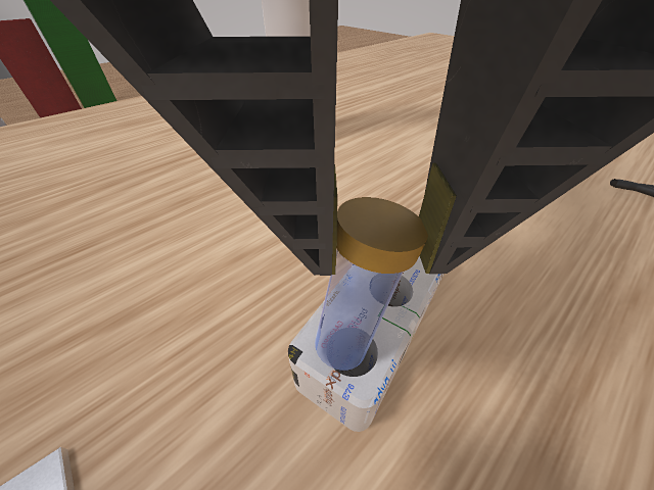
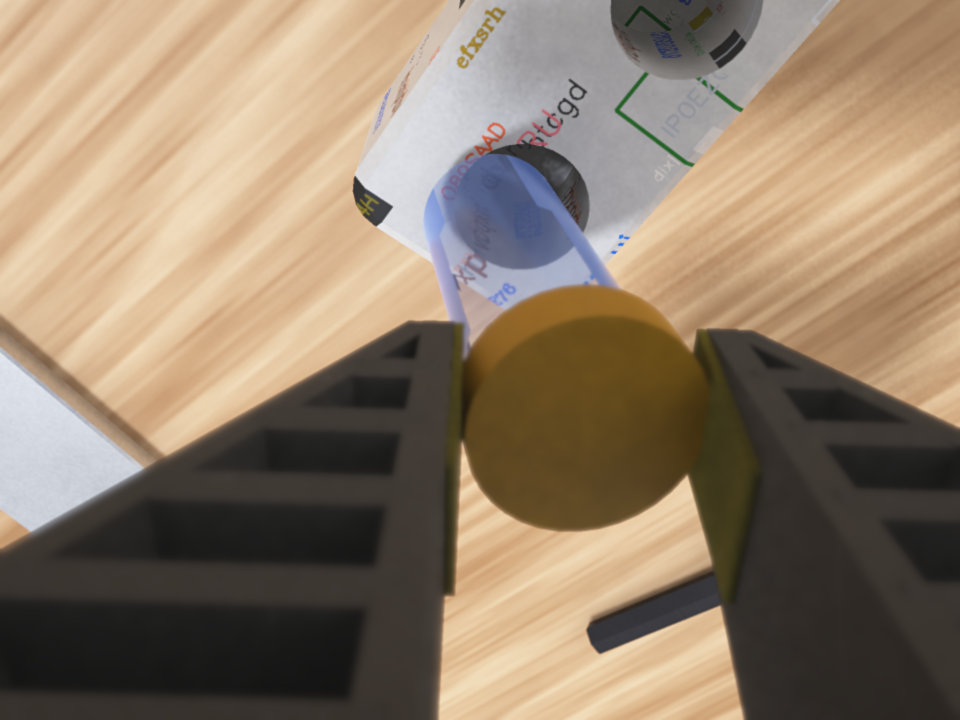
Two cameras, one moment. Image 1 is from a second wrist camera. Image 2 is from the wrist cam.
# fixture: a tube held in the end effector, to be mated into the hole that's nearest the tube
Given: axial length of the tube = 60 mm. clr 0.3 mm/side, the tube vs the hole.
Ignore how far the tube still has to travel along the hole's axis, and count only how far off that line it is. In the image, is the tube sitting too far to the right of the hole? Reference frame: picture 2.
No
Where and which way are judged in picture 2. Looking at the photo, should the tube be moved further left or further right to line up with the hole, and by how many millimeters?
Further right, 4.8 mm
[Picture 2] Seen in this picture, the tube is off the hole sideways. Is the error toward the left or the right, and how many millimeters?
Toward the left, 4.8 mm
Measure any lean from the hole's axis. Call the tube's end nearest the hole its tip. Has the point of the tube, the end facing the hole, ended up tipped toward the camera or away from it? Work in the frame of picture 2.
Away from it
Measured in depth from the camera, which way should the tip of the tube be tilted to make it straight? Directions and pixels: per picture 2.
Toward the camera
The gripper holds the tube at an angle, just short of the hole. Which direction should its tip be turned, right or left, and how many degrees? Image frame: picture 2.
Right, 9.5 degrees
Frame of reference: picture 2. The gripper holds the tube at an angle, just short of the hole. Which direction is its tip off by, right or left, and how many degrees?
Left, 9.5 degrees
